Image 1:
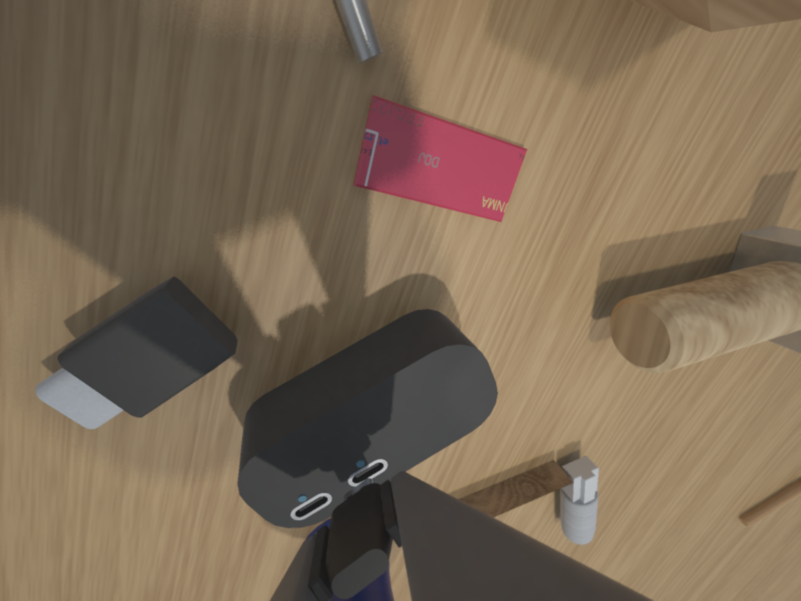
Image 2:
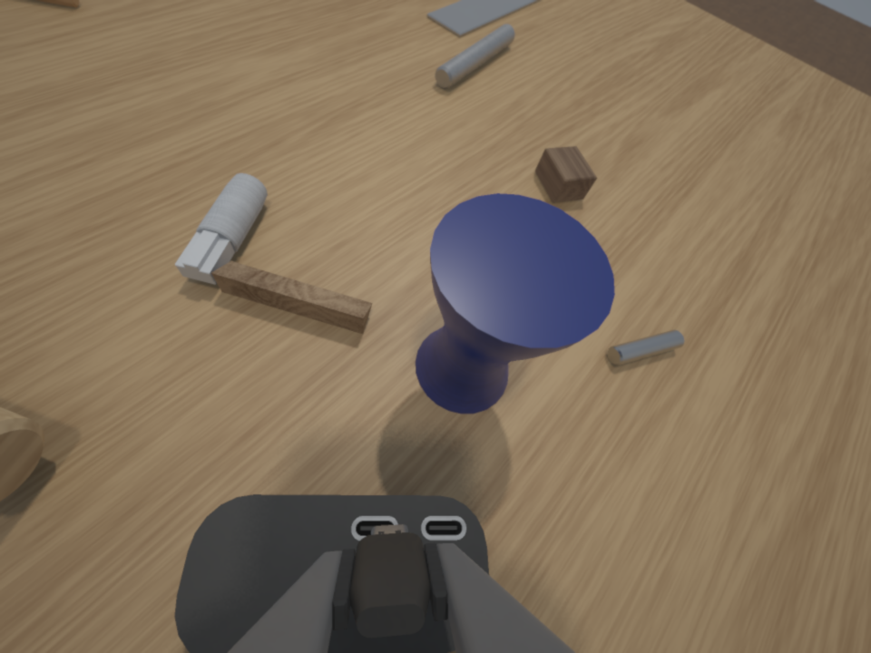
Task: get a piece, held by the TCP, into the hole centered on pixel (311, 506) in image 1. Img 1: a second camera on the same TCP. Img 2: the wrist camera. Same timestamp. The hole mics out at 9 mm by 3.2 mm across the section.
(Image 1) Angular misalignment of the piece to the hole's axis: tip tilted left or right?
right

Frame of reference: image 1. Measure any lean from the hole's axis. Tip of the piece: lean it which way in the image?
Left

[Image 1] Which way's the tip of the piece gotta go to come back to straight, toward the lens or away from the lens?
Toward

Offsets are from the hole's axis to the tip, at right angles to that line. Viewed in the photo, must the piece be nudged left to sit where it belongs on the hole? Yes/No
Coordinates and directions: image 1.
Yes

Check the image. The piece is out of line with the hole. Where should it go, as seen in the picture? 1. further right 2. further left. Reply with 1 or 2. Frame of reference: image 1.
2

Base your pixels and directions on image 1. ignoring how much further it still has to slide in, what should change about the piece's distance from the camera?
make it farther

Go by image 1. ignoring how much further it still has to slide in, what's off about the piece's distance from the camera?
it's too close

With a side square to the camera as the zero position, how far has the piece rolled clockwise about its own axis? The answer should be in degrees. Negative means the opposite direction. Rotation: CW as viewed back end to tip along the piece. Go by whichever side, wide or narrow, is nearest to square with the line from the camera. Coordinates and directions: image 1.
-32

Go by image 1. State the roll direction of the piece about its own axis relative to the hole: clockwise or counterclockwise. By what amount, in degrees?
counterclockwise, 4 deg
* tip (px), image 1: (358, 489)
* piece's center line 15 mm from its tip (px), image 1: (359, 527)
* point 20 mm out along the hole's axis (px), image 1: (320, 594)
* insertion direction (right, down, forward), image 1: [-0.29, -0.39, 0.87]
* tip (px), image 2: (389, 530)
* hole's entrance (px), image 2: (443, 527)
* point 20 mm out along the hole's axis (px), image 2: (462, 525)
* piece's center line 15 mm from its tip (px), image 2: (390, 570)
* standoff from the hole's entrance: 3.4 mm
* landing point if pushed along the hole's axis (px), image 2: (388, 530)
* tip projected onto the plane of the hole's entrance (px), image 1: (356, 478)

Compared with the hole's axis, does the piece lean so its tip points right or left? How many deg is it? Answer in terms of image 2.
right, 1 deg

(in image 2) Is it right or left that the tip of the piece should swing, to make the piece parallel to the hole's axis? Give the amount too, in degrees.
left, 1 deg

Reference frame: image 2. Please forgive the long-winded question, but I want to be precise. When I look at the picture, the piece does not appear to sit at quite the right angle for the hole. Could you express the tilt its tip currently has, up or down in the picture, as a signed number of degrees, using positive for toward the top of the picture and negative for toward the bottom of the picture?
+27°

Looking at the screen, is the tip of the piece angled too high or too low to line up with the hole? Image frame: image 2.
Too high
